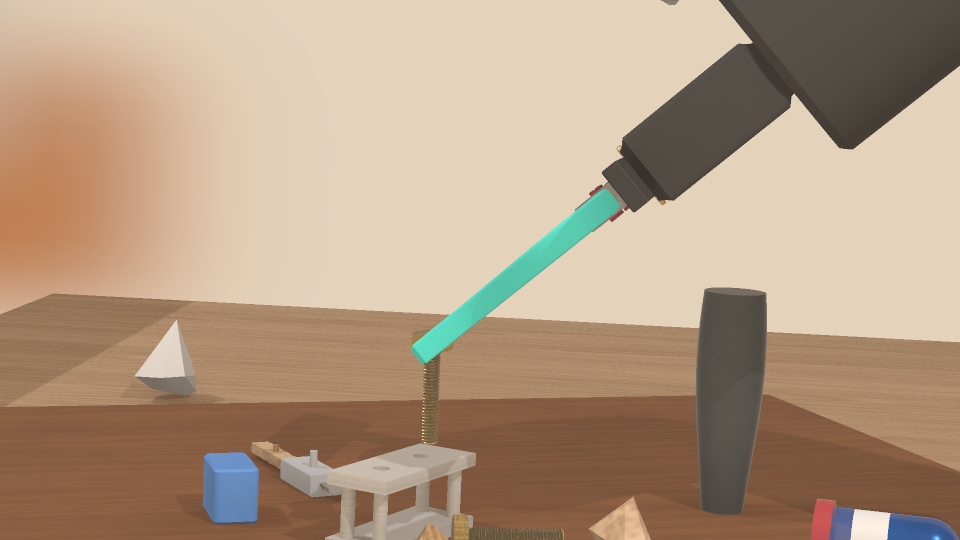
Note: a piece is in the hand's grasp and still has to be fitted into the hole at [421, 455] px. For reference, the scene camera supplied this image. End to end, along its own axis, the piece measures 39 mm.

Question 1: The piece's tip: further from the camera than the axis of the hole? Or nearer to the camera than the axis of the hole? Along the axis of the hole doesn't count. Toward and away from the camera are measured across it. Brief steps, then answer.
Tip at (429, 442), hole at (421, 455)
Gap along the axis ≈ 10.2 mm
Pushed straight in, it lands at (428, 470)
Its miss has a component of 14.6 px nearer to the camera
Scale that way ≈ 0.63 px/mm
Offset = 14.6 / 0.63 = 23.2 mm
Answer: Nearer
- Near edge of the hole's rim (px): (421, 457)
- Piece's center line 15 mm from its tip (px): (430, 401)
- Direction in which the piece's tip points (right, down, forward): [-0.04, 0.98, 0.17]
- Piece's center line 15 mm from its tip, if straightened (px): (431, 400)
